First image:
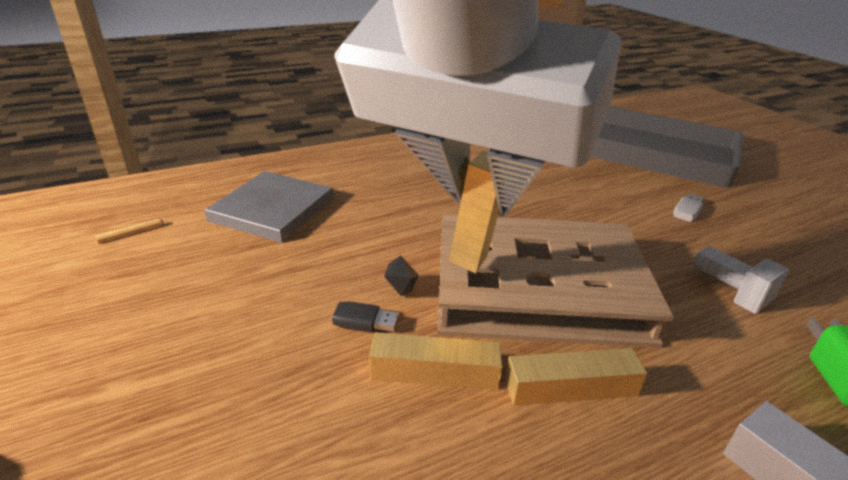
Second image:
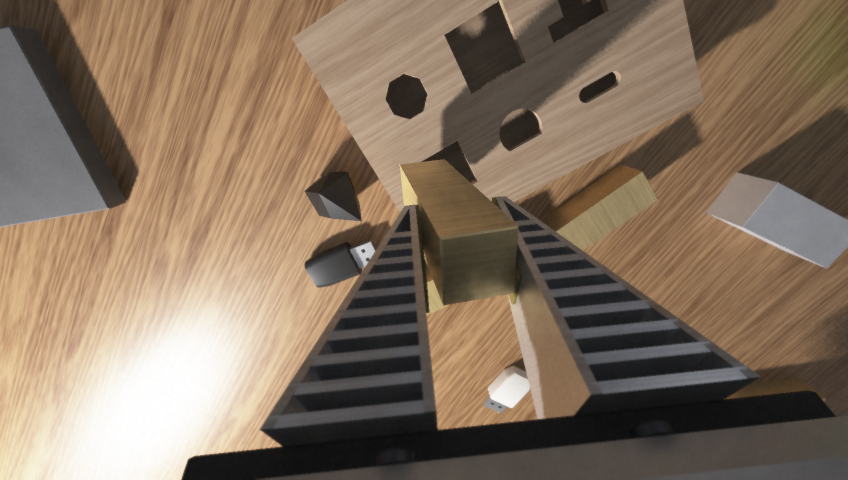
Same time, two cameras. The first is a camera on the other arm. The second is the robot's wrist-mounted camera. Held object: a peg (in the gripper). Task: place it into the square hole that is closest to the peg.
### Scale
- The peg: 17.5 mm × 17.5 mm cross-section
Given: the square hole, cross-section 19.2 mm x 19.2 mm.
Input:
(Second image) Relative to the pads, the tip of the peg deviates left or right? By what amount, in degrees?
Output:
left, 7°
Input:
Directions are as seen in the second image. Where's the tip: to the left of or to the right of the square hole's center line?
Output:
left
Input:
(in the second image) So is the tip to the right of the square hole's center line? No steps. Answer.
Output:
no
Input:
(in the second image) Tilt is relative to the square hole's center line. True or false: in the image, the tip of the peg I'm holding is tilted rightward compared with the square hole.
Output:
False
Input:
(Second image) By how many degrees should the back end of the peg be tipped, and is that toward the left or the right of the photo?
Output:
8°, toward the left.
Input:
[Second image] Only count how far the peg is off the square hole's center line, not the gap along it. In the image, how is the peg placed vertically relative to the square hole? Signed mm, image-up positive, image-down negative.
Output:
-1.9 mm
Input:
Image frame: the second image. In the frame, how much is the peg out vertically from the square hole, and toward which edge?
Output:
1.9 mm, toward the bottom edge
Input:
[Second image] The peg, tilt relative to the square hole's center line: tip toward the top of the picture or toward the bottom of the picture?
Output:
up
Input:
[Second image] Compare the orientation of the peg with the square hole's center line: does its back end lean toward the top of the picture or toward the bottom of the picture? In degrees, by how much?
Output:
down, 2°
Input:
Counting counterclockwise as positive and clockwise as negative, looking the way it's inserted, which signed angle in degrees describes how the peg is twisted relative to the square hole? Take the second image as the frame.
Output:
-25°
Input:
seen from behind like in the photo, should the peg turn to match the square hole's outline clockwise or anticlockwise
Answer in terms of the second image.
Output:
anticlockwise
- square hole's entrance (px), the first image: (483, 277)
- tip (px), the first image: (468, 259)
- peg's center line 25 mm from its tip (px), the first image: (475, 226)
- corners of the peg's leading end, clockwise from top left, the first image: (461, 246), (486, 257), (475, 273), (449, 261)
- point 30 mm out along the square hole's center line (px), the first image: (488, 235)
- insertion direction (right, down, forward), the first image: [-0.03, 0.83, 0.56]
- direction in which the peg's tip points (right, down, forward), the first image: [-0.12, 0.76, 0.64]
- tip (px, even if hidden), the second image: (423, 183)
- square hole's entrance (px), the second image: (447, 173)
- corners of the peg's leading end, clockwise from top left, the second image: (400, 165), (443, 160), (445, 200), (405, 206)
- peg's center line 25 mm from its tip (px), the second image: (437, 204)
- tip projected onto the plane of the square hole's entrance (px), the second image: (422, 177)
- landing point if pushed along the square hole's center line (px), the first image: (466, 273)
